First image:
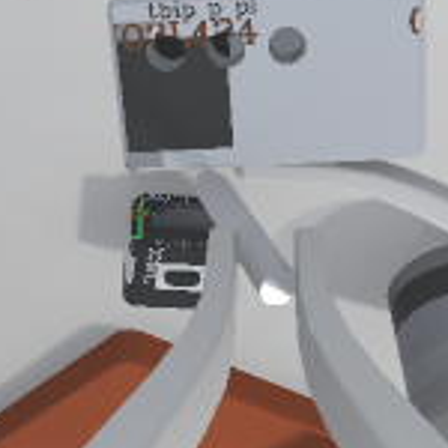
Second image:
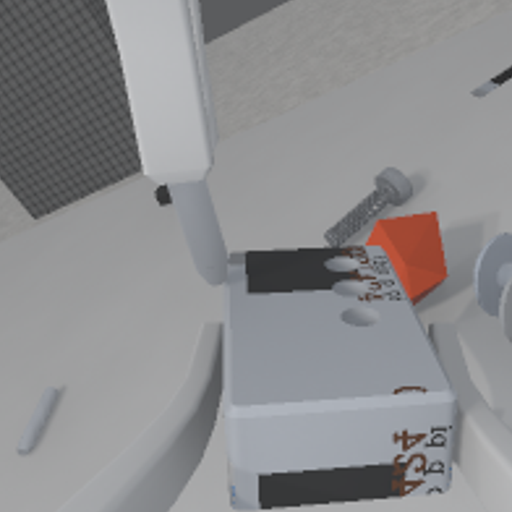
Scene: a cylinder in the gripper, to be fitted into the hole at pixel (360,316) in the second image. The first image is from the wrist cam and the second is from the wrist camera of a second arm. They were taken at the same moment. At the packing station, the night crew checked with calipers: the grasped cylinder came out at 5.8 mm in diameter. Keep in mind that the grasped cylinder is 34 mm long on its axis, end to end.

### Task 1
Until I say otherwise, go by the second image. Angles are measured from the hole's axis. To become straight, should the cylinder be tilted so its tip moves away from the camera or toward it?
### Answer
It should be tilted so its tip moves toward the camera.
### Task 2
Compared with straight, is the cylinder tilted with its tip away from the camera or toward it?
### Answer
It's tilted with its tip away from the camera.
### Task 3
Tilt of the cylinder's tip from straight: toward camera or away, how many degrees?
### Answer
Away, 22°
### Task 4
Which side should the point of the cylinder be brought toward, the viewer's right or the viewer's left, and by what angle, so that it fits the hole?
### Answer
The viewer's left, 8°
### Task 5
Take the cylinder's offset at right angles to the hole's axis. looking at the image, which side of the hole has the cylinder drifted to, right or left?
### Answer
left
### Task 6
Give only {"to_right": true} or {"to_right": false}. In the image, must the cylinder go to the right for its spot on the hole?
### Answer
{"to_right": true}
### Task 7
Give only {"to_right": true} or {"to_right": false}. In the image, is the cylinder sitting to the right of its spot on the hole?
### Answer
{"to_right": false}
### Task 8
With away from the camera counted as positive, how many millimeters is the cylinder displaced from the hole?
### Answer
14 mm
